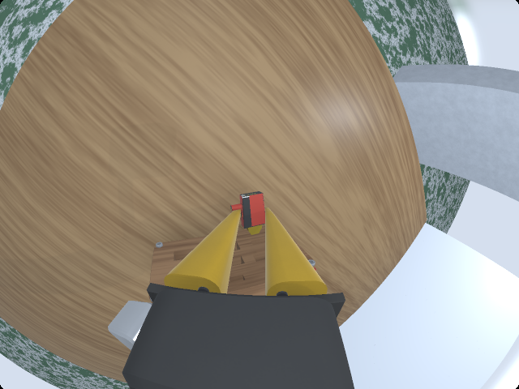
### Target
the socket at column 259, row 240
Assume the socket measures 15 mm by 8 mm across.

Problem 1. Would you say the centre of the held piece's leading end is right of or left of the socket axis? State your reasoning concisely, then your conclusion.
Leading end at (254, 233), socket at (259, 240)
Gap along the axis ≈ 4.2 mm
Pushed straight in, it lands at (254, 237)
Its miss has a component of 4.6 px left
Scale that way ≈ 1.08 px/mm
Offset = 4.6 / 1.08 = 4.3 mm
Answer: Left
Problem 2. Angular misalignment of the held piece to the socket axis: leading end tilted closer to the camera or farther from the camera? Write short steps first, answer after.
If it were straight, the held piece would be seen about 58° from end-on
It's seen about 64° from end-on
Its tail end leans 64 - 58 = 6° farther from the camera, so its leading end points closer to the camera
Answer: Closer
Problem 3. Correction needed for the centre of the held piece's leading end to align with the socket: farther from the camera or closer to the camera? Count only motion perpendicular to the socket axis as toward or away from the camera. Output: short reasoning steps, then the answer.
Leading end at (254, 233), socket at (259, 240)
Gap along the axis ≈ 4.2 mm
Pushed straight in, it lands at (254, 237)
Its miss has a component of 3.6 px farther from the camera
Scale that way ≈ 0.59 px/mm
Offset = 3.6 / 0.59 = 6.1 mm
Answer: Closer
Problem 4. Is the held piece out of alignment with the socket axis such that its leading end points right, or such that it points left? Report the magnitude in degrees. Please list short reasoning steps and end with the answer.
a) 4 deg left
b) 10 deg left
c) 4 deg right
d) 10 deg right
Leading end at (254, 233)
30 mm back along its center line: (252, 202)
If it were straight, that would be at (254, 204)
The difference has a component of 2.2 px left
At about 1.14 px/mm, that's 2.2 / 1.14 = 1.9 mm
Its tail end leans asin(1.9 / 30) = 4° that way, so its leading end points right
Answer: c
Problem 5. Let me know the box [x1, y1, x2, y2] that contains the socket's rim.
[250, 237, 268, 244]
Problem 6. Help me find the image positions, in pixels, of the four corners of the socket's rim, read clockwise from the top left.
(250, 240), (265, 237), (268, 241), (252, 244)
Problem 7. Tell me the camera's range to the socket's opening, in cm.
18.5 cm
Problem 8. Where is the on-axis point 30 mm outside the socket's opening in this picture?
(259, 211)
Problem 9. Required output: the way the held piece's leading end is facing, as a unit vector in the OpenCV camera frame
[0.07, 0.96, 0.26]
